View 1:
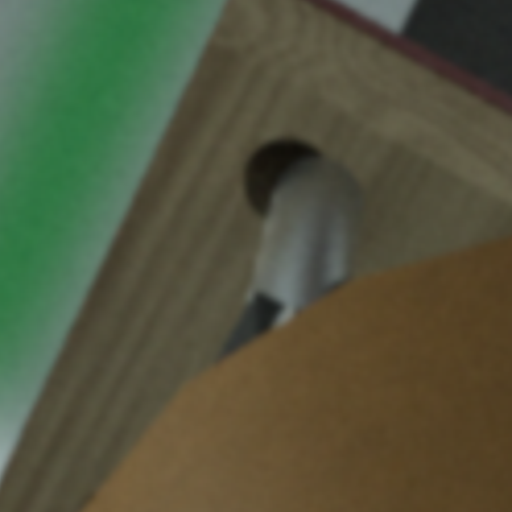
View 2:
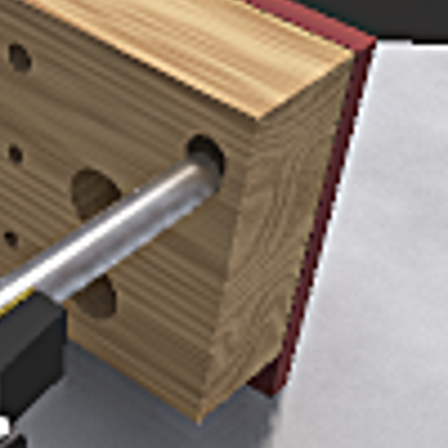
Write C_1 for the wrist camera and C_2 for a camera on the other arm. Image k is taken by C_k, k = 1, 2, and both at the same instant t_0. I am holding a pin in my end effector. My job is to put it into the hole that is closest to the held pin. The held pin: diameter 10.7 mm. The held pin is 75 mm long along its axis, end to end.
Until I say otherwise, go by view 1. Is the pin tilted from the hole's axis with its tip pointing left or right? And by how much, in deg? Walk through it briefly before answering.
Tip at (318, 200)
20 mm back along its center line: (306, 268)
If it were straight, that would be at (306, 268)
The difference has a component of 0.0 px right
At about 9.26 px/mm, that's 0.0 / 9.26 = 0.0 mm
Its rear end leans asin(0.0 / 20) = 0° that way
Final answer: 0°

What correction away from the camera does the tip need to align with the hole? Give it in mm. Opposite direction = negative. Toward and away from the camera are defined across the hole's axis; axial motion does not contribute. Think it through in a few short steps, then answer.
View 1: tip at (318, 200), hole at (287, 182)
View 2: tip at (202, 174), hole at (205, 158)
Let g be the gap along the axis, d the offset away from view 1's camera, and s the offset to the right in view 1
s ≈ 4.1 mm
In view 1 it looks 1.2 mm out along the axis: 0.36 g + 0.93 d - 0.03 s = 1.2
In view 2 it looks 2.5 mm out along the axis: 0.72 g + 0.56 d + 0.41 s = 2.5
Solving: g = 0.0 mm, d = 1.4 mm
Final answer: -1.4

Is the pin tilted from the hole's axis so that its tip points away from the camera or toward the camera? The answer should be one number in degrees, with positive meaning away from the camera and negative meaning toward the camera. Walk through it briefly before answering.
If it were straight, the pin would be seen about 22° from end-on
It's seen about 22° from end-on
Its rear end leans 22 - 22 = 0°
Final answer: 0

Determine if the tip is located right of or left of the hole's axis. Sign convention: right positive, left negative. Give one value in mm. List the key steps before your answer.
Tip at (318, 200), hole at (287, 182)
Gap along the axis ≈ 0.1 mm
Pushed straight in, it lands at (318, 199)
Its miss has a component of 33.8 px right
Scale that way ≈ 8.32 px/mm
Offset = 33.8 / 8.32 = 4.1 mm
Final answer: 4.1

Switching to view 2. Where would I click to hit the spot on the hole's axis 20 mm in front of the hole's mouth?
(147, 197)

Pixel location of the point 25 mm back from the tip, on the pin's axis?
(129, 224)

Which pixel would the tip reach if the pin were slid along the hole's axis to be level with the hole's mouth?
(202, 173)
